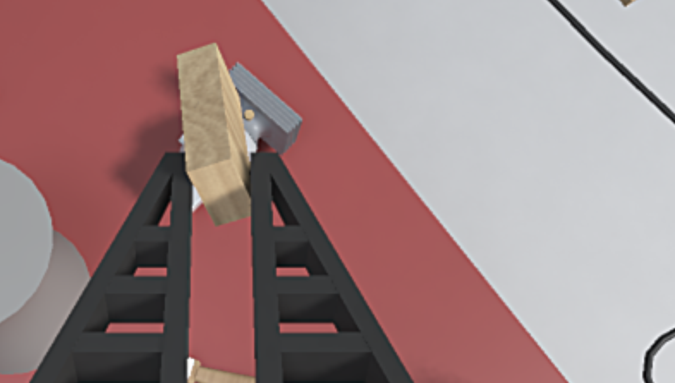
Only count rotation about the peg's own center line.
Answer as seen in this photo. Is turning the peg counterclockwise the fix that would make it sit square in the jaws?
No
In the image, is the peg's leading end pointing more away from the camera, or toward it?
Away
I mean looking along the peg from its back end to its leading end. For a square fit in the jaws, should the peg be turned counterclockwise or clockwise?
Clockwise
